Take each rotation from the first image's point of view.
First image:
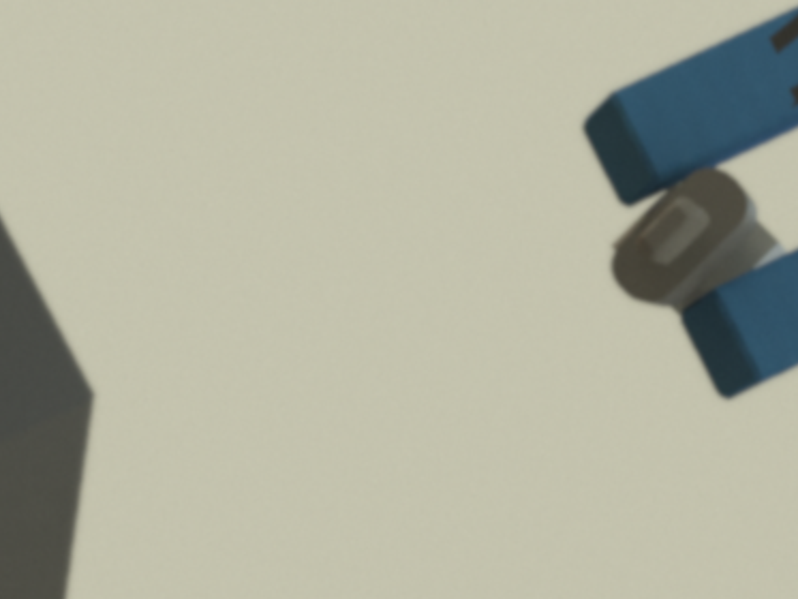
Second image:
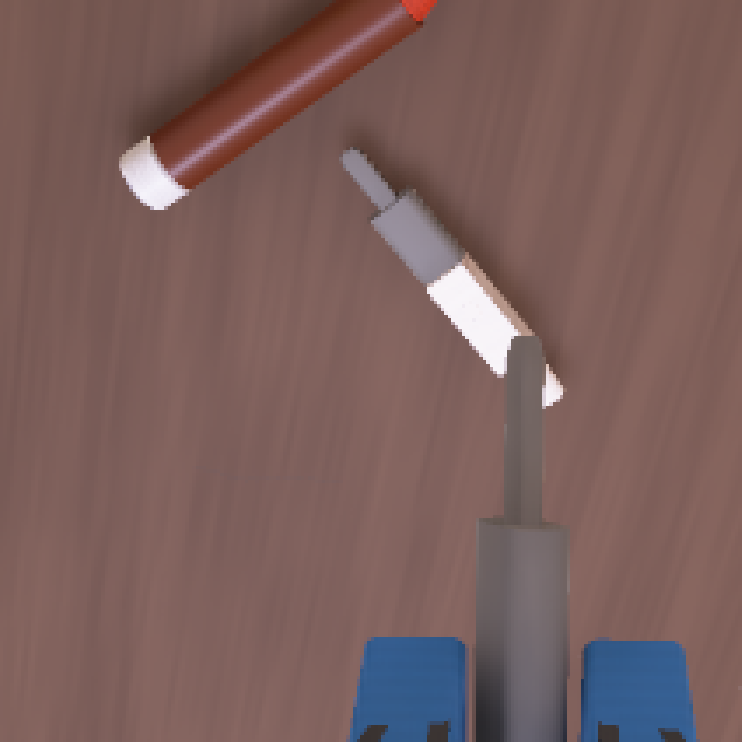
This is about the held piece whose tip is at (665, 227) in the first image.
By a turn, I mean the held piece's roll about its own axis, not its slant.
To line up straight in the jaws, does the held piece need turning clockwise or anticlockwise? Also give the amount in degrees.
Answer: clockwise, 17.7°
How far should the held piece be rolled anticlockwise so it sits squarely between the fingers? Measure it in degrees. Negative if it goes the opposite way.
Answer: -17.7
